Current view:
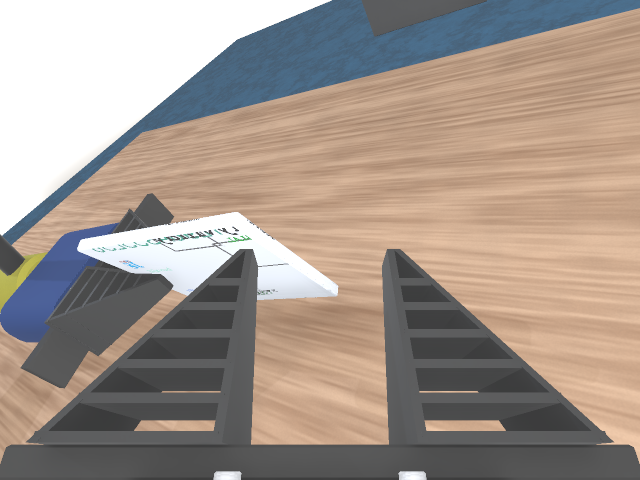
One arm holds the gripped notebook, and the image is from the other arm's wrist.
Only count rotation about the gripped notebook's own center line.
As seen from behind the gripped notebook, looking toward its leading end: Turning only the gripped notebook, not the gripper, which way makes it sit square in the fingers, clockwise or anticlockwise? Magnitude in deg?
17 deg anticlockwise
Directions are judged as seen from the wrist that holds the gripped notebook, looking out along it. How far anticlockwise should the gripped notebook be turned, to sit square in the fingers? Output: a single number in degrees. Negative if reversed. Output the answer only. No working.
17
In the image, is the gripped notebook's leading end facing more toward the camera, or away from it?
Toward
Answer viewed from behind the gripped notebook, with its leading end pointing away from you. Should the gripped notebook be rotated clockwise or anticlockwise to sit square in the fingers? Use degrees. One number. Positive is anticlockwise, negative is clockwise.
17
